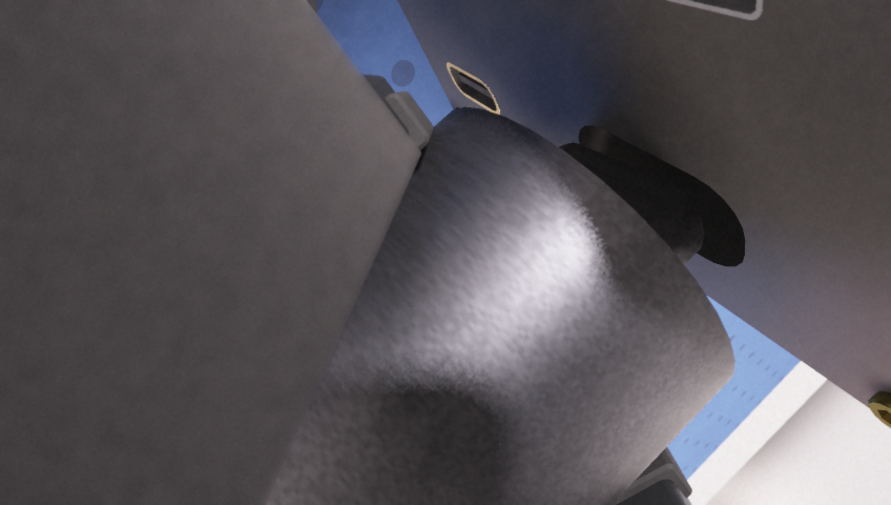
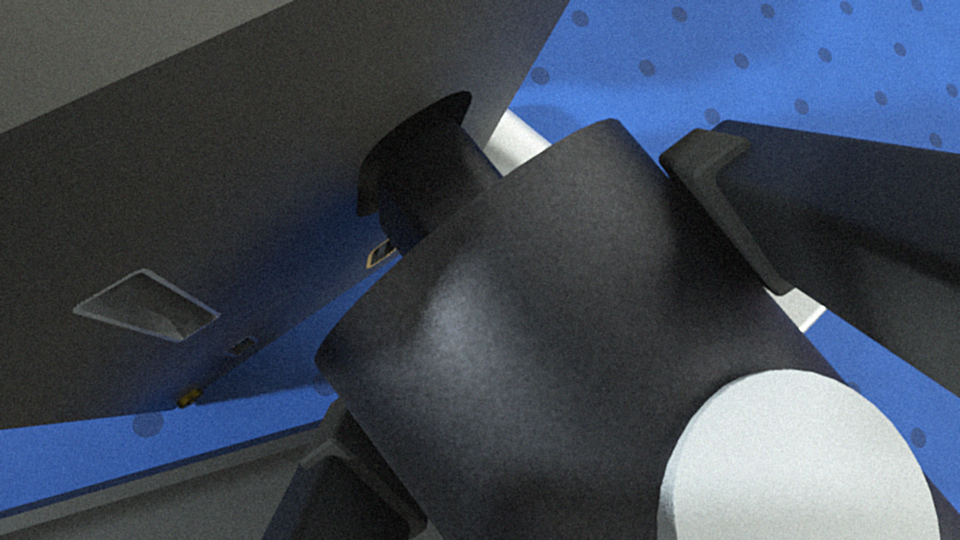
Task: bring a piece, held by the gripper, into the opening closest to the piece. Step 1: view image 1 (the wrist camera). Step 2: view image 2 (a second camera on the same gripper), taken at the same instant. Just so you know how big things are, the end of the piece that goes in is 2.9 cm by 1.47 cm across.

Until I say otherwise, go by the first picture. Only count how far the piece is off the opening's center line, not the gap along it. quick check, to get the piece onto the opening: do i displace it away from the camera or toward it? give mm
toward the camera, 2.2 mm
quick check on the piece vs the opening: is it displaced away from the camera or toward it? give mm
away from the camera, 2.2 mm
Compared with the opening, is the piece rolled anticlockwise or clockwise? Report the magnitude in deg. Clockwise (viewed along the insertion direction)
2° anticlockwise
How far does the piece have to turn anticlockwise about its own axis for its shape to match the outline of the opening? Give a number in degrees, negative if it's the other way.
-2
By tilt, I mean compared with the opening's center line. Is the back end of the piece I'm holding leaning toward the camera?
Yes.
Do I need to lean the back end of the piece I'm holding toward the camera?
No.
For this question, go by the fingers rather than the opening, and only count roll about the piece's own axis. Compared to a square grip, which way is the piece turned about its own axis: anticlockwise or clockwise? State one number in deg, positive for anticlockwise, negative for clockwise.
-30
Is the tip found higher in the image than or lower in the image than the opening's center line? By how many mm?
2.7 mm higher
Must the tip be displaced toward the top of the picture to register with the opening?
No
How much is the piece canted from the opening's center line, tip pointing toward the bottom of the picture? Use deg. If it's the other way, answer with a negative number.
-4
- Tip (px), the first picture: (627, 191)
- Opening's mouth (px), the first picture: (652, 193)
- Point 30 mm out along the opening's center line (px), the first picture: (506, 314)
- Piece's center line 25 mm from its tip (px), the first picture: (518, 296)
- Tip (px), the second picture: (415, 179)
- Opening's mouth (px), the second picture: (409, 161)
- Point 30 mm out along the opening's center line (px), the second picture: (530, 321)
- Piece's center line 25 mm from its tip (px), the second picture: (515, 305)
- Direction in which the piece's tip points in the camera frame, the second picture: [-0.62, -0.78, 0.11]
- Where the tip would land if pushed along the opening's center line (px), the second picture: (408, 170)
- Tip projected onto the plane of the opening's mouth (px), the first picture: (636, 184)
